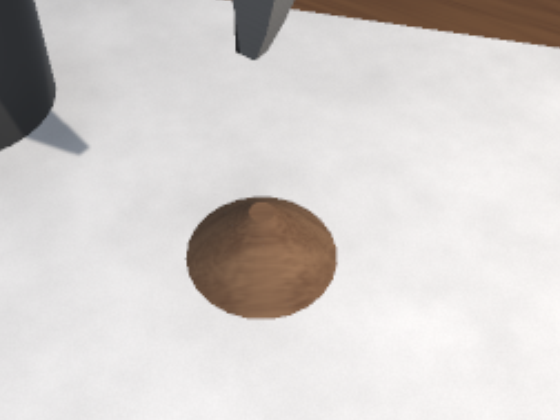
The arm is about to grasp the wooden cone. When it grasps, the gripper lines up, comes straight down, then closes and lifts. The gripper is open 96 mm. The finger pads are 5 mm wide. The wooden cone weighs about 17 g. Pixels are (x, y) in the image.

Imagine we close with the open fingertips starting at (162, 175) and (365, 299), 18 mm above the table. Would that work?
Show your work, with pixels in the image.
Way in: clear.
The fingers overlap it by 7 mm from their tips.
They meet a corner or a slope.
That's too steep for friction to hold.
Answer: No.
